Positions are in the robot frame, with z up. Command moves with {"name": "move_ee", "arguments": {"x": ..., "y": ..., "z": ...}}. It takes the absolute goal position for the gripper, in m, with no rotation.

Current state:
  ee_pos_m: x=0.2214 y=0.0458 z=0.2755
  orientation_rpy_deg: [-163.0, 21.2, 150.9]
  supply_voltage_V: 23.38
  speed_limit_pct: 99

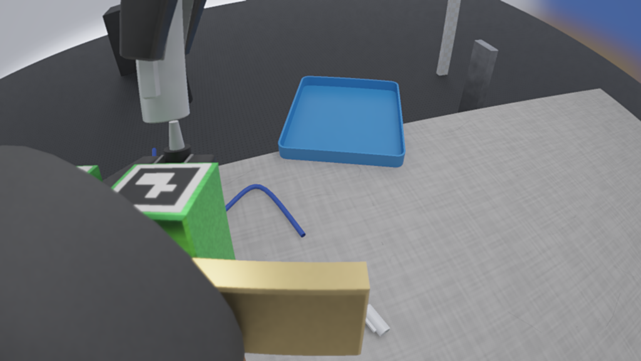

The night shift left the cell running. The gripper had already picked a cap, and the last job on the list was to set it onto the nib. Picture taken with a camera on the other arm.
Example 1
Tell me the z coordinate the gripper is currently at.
0.2755 m
